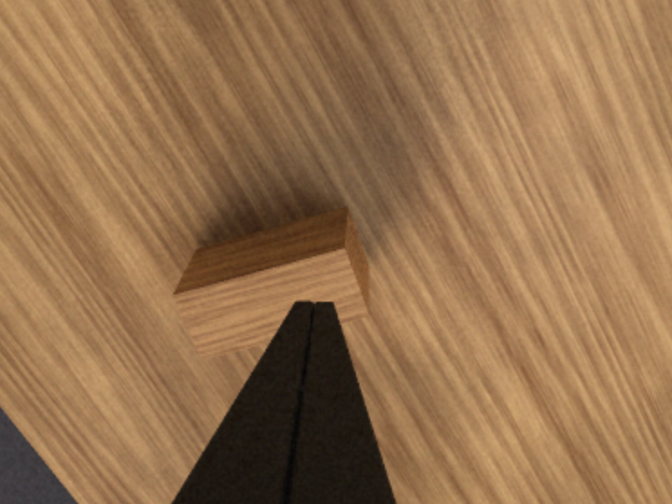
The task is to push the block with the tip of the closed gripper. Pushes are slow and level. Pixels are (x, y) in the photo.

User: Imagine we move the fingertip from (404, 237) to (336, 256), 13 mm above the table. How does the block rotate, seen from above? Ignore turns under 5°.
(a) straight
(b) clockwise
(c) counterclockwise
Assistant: a
